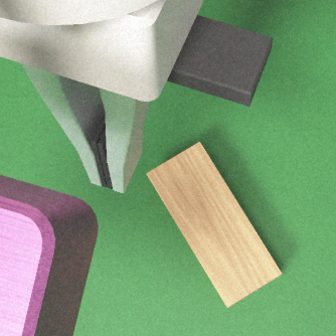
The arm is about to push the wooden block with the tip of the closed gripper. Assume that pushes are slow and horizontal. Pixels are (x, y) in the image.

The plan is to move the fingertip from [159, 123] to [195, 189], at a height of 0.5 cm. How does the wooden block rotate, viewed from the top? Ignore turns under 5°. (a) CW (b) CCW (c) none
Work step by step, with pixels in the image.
In the image, it goes mostly down.
The center of mass is at [214, 225].
The push's line passes through the center of mass.
Pushing down, through the center of mass, slides it with almost no turn.
Answer: c
